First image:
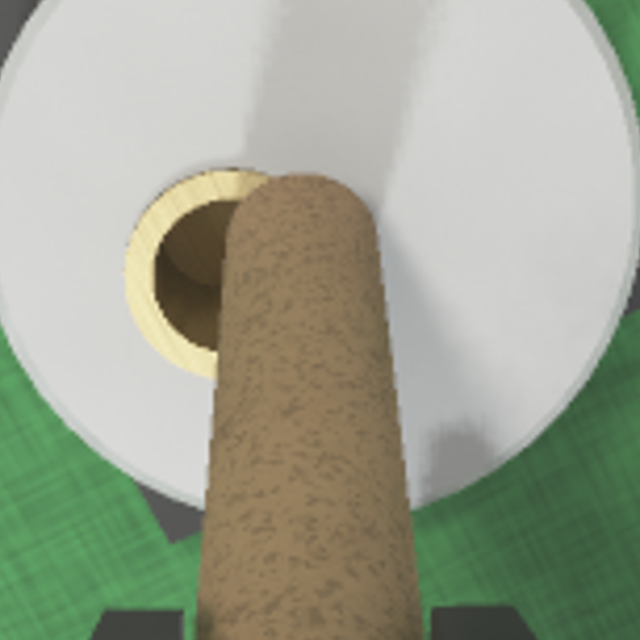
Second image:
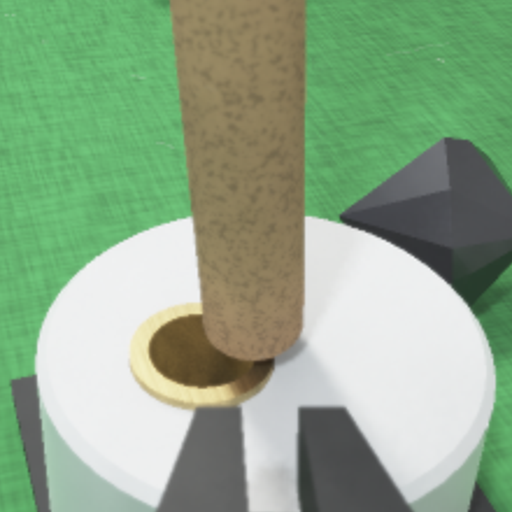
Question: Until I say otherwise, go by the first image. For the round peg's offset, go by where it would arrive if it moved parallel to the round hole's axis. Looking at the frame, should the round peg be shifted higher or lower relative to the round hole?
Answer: Lower
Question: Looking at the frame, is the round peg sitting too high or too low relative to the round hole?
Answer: Too high
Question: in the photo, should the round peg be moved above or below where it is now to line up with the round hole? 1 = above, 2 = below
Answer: 2
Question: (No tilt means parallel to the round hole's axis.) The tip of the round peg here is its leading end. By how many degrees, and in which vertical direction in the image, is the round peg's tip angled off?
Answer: 11° up
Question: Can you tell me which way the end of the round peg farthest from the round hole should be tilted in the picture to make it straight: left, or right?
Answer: Right
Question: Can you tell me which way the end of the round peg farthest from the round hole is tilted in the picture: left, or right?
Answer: Left
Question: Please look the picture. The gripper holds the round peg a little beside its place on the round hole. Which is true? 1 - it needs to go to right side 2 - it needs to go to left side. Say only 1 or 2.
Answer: 2
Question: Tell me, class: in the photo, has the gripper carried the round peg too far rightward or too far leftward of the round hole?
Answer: It has carried it too far rightward.
